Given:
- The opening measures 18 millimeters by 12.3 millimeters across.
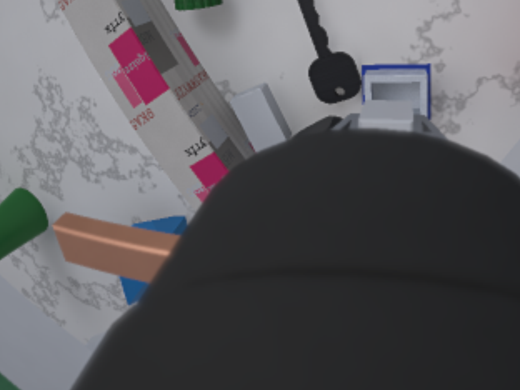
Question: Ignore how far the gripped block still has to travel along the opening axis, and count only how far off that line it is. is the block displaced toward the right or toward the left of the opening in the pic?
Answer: toward the left

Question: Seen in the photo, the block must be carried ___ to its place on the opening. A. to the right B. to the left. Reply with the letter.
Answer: A

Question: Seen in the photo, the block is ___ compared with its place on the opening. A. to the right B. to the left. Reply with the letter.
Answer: B
